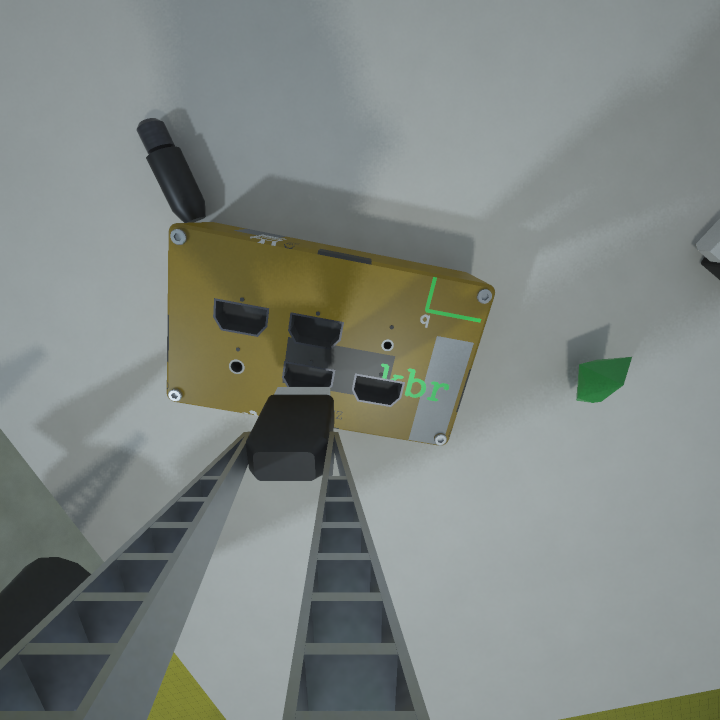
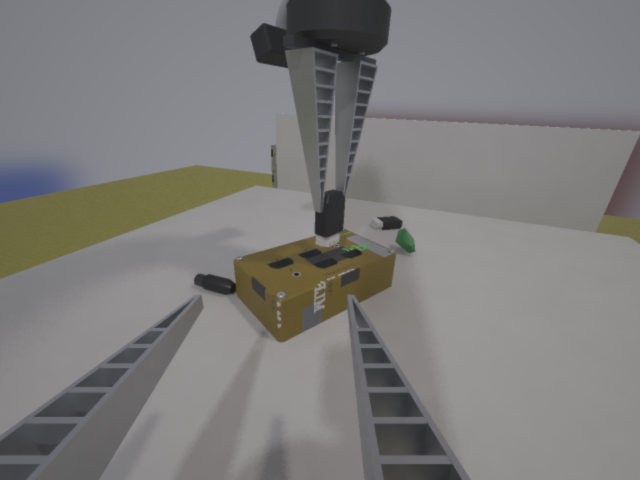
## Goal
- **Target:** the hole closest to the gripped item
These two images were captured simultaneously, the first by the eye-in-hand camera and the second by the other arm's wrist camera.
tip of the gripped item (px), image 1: (304, 399)
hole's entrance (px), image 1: (307, 379)
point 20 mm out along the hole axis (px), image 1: (302, 397)
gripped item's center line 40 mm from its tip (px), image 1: (289, 451)
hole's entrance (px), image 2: (326, 263)
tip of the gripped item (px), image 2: (328, 242)
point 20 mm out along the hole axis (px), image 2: (327, 244)
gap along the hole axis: 22 mm
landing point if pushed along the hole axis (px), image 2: (327, 262)
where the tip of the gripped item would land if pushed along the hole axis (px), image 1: (310, 379)

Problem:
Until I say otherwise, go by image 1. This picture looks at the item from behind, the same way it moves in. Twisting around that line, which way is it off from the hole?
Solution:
Counterclockwise.

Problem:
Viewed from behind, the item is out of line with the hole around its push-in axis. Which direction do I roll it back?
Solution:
Clockwise
